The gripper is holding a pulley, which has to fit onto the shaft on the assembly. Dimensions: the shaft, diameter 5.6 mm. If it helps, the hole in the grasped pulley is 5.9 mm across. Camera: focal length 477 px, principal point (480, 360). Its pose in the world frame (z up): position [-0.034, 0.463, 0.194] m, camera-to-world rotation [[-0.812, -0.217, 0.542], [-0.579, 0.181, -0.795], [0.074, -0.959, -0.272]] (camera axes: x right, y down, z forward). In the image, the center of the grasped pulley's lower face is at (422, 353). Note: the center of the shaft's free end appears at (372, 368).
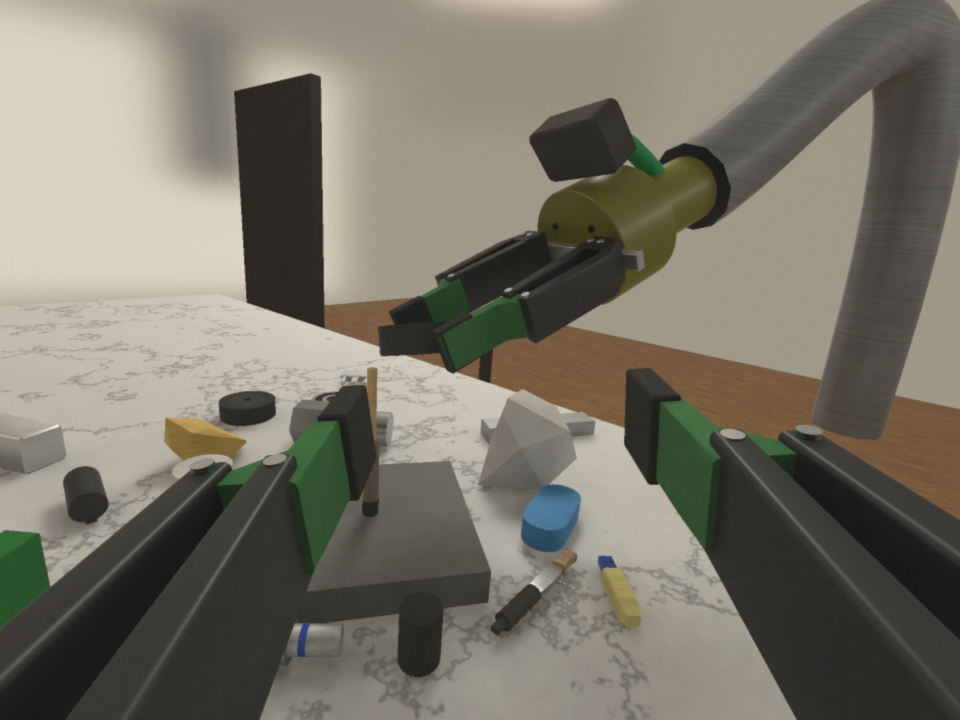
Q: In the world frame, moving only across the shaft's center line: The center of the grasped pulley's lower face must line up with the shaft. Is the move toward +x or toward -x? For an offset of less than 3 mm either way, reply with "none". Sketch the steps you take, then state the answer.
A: Move to the right ≈ -28.2 mm, along [-0.71, -0.70, 0.00]
Move further from the camera ≈ -9.8 mm, along [0.70, -0.71, 0.00]
x: -28.2 × -0.71 + -9.8 × 0.7 = 13.2 mm
=> +x
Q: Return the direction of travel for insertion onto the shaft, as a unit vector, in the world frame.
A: [0.00, 0.00, -1.00]
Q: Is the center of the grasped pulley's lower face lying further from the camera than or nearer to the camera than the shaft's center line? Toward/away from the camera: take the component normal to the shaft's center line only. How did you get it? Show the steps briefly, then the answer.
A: Leading end at (422, 353), shaft at (372, 368)
Gap along the axis ≈ 7.0 mm
Pushed straight on, it lands at (422, 364)
Its miss has a component of 5.0 px further from the camera
Scale that way ≈ 0.51 px/mm
Offset = 5.0 / 0.51 = 9.8 mm
=> Further
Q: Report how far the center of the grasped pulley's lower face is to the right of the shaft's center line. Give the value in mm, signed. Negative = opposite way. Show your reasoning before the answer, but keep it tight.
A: Leading end at (422, 353), shaft at (372, 368)
Gap along the axis ≈ 7.0 mm
Pushed straight on, it lands at (422, 364)
Its miss has a component of 49.8 px to the right
Scale that way ≈ 1.77 px/mm
Offset = 49.8 / 1.77 = 28.1 mm
=> 28.1
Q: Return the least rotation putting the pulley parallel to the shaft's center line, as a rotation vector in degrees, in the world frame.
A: [-6, -14, 0]
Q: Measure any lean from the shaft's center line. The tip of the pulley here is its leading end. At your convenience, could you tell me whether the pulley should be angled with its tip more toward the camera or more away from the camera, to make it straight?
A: Away
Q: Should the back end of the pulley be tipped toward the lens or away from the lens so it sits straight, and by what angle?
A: Toward the lens, 15°
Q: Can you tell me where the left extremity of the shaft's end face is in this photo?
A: (367, 368)
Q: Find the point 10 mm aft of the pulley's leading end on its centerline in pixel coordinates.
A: (421, 336)
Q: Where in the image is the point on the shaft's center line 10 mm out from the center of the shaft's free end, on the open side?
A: (372, 351)
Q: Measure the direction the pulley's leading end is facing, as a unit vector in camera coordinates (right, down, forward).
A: [0.06, 1.00, 0.04]
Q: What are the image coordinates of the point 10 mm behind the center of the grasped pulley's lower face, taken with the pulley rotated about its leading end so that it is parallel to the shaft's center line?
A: (423, 336)
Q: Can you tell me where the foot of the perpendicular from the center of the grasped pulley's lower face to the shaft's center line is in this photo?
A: (372, 356)
